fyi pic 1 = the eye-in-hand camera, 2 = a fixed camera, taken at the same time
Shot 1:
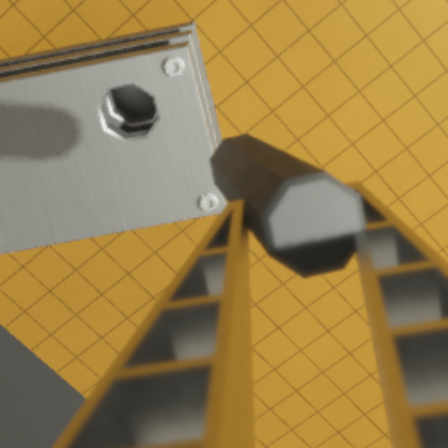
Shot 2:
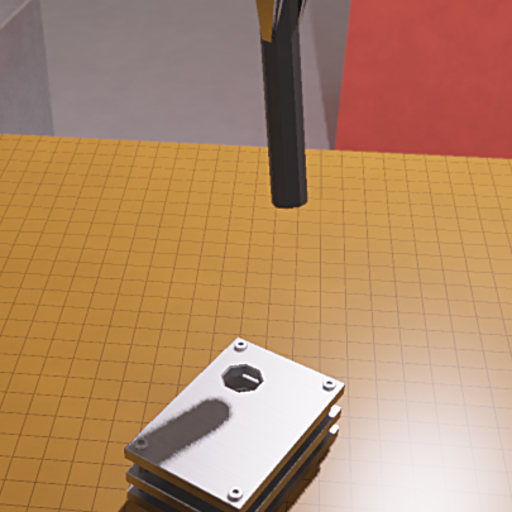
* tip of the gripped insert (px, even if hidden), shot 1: (240, 165)
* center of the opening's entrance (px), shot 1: (128, 113)
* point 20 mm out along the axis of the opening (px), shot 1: (120, 133)
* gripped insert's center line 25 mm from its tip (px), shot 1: (253, 175)
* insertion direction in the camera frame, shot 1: [-0.03, -0.44, 0.90]
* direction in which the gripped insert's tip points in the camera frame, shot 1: [-0.17, -0.16, 0.97]
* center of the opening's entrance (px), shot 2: (242, 378)
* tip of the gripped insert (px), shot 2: (289, 204)
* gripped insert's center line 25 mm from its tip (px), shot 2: (286, 149)
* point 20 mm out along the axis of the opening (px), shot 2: (243, 346)
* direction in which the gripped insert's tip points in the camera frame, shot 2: [0.10, 0.91, 0.40]
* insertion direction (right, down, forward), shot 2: [0.00, 0.76, 0.65]
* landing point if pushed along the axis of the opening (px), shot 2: (280, 331)
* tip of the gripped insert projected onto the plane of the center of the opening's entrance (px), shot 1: (245, 81)

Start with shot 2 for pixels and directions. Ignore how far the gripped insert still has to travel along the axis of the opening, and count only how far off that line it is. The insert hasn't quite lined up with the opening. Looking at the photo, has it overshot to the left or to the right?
It has overshot to the right.

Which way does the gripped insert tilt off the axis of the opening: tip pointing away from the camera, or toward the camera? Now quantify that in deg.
toward, 17°

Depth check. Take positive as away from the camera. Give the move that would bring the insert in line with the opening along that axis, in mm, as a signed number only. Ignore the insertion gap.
-36.5

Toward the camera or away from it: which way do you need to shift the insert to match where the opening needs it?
Toward

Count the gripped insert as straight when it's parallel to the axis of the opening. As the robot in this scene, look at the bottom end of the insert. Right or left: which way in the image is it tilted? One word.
right

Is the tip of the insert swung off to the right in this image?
Yes.

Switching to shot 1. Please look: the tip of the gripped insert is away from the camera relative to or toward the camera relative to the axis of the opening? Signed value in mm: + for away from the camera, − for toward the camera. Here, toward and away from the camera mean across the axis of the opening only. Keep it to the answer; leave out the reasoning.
-20.7

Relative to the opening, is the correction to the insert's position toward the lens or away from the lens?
Away from the lens

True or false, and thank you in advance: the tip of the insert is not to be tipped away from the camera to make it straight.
True

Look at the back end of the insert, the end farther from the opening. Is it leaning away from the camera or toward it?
Toward it
